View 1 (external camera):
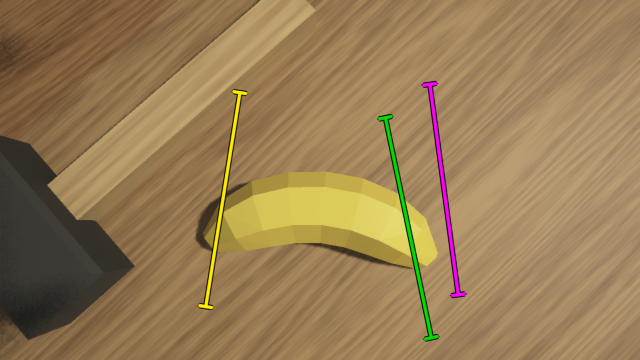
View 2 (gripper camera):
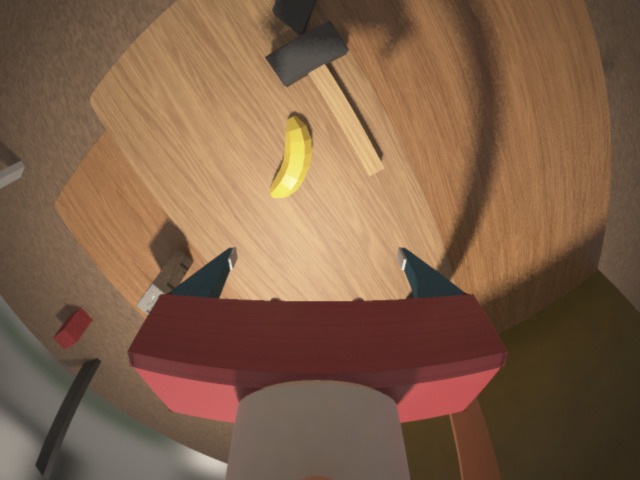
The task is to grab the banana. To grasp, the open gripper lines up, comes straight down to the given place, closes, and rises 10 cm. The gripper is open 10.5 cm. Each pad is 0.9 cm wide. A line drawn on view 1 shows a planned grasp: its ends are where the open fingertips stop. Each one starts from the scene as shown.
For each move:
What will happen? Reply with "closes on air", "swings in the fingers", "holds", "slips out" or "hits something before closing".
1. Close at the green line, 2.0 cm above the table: slips out
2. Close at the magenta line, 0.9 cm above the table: closes on air
